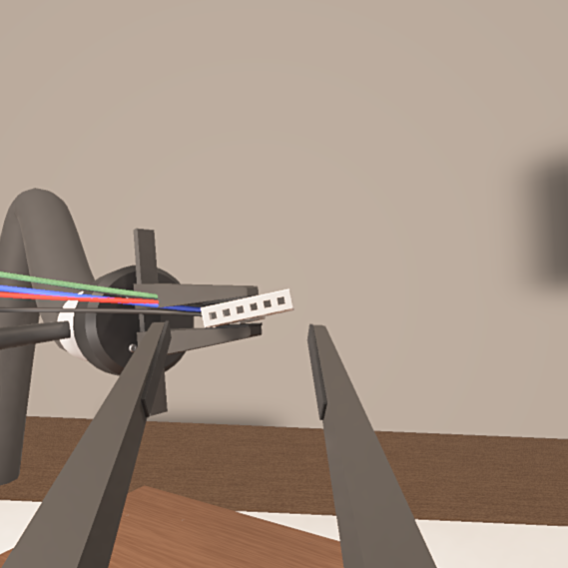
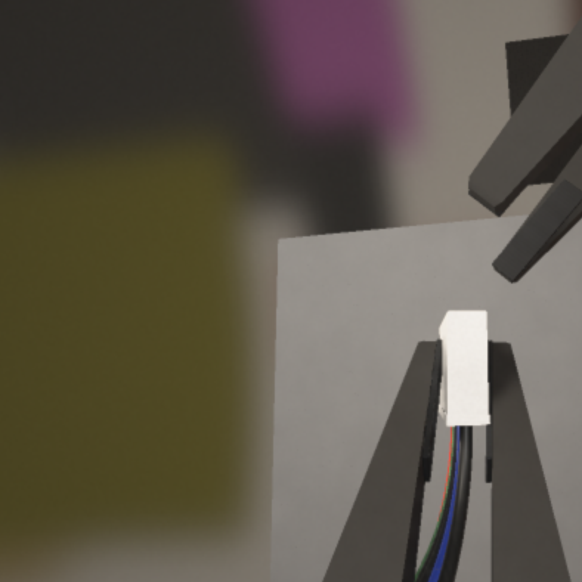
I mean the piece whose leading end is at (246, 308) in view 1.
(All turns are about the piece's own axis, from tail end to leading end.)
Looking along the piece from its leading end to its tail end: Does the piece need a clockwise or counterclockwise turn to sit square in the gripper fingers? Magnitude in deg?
Clockwise, 7°
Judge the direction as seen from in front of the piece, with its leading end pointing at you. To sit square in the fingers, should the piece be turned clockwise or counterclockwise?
Clockwise
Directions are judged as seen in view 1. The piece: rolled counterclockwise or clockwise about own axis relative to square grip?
Counterclockwise
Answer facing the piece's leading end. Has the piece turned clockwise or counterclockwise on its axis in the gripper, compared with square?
Counterclockwise
